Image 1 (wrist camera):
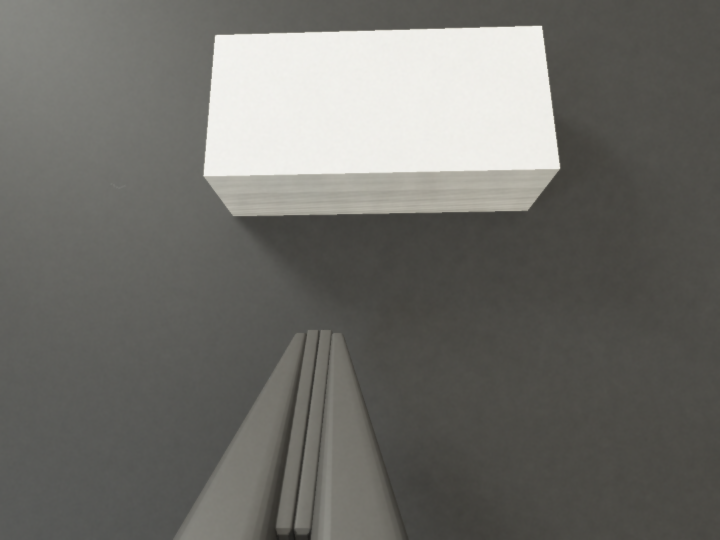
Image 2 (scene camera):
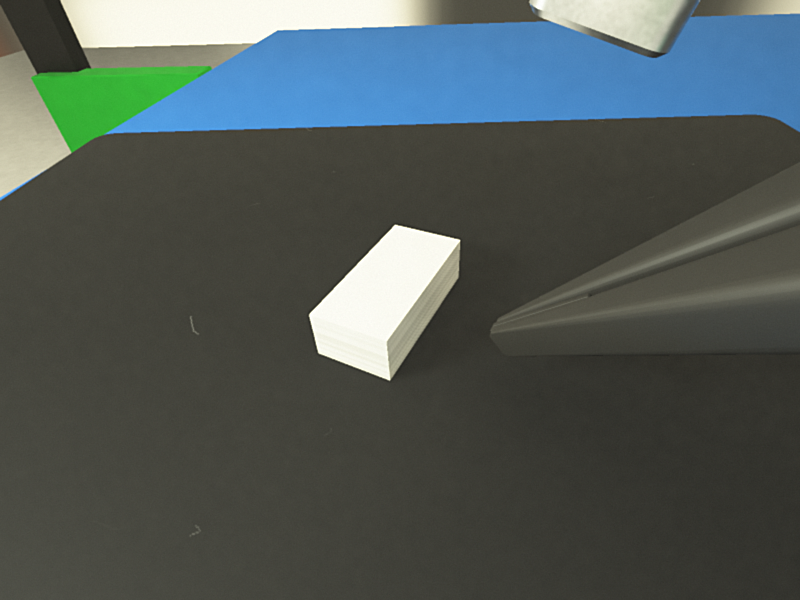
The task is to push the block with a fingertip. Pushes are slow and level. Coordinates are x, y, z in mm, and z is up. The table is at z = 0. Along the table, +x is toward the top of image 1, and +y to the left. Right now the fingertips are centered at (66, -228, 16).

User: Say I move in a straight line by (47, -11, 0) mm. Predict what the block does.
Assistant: It slides along with almost no turn.

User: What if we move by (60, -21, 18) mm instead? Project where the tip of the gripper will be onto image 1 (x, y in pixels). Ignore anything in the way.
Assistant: (431, 13)

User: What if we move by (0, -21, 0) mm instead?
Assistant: (433, 348)

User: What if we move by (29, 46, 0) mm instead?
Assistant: (101, 212)
